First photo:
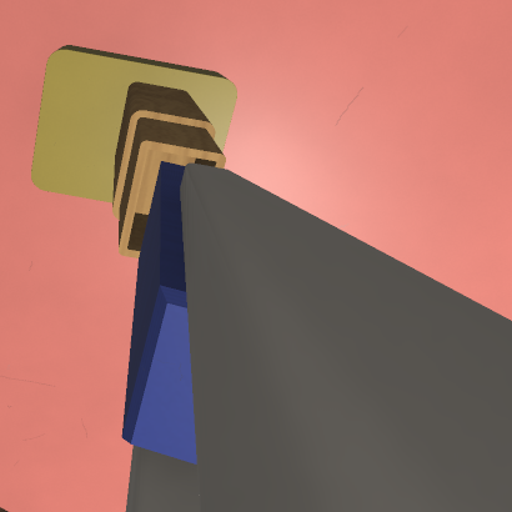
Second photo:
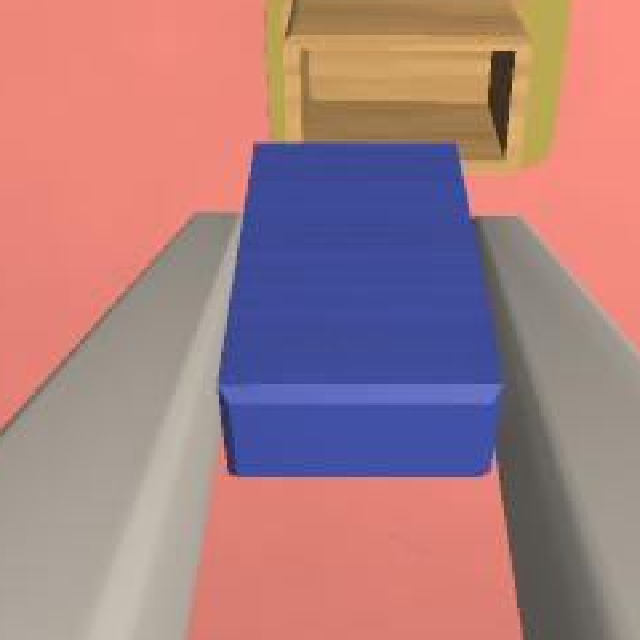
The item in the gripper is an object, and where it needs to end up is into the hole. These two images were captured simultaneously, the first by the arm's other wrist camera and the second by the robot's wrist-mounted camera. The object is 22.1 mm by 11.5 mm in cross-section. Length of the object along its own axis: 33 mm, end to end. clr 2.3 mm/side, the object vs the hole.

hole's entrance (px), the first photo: [170, 206]
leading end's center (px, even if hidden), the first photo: [178, 215]
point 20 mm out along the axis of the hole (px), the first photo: [184, 267]
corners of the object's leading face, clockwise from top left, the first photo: [165, 164], [214, 175], [190, 264], [144, 252]
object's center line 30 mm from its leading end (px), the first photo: [189, 365]
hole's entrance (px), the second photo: [405, 107]
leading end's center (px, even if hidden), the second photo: [354, 177]
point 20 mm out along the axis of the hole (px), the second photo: [414, 197]
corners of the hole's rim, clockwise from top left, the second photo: [300, 49], [515, 51], [504, 161], [302, 159]
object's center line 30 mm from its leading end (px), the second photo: [359, 412]
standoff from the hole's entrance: 13.9 mm
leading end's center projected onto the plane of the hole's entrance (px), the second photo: [356, 118]
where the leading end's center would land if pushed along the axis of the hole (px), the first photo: [169, 181]
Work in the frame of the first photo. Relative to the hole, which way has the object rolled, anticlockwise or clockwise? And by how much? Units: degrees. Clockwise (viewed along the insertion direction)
0°
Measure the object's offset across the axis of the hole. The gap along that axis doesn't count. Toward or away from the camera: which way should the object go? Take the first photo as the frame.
Away from the camera
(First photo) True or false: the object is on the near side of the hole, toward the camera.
True
